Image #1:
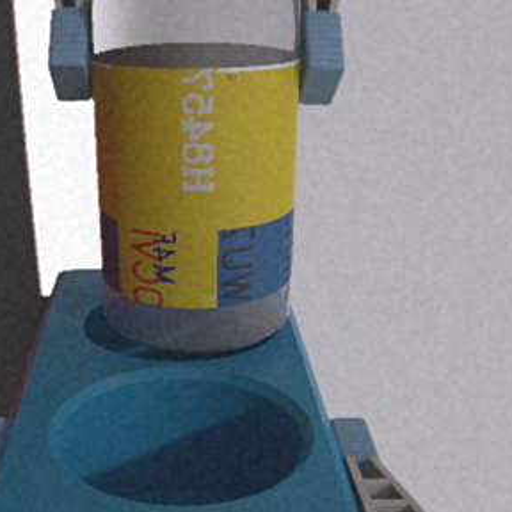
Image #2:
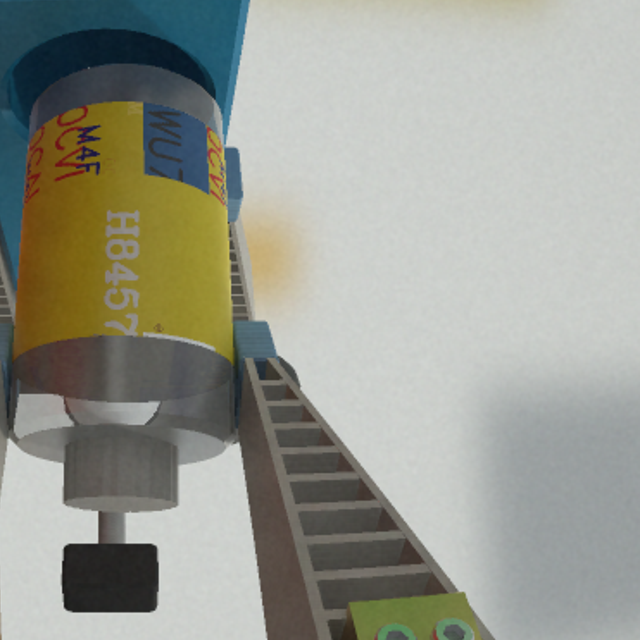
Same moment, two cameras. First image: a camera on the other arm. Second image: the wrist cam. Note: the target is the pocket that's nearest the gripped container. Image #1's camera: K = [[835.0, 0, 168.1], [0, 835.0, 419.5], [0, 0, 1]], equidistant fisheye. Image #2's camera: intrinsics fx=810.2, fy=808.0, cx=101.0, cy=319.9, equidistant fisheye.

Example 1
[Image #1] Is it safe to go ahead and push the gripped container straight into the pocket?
Not yet. Swing the gripped container's tail end 2° further from the camera, pivoting on its leading end. Move the gripped container 5 mm to the left and 3 mm further from the camera. Then slide it straight in.
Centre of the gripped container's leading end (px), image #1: [196, 313]
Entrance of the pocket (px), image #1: [178, 315]
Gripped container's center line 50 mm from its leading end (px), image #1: [195, 124]
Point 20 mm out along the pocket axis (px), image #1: [178, 244]
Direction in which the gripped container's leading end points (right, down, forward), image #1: [0.02, 0.84, 0.54]
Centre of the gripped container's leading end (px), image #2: [126, 118]
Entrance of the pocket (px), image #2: [107, 103]
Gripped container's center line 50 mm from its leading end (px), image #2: [123, 300]
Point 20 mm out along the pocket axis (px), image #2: [107, 168]
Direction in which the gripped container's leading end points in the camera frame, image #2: [0.02, -0.93, 0.36]
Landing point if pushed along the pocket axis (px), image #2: [126, 111]
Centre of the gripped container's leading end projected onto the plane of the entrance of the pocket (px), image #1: [196, 321]
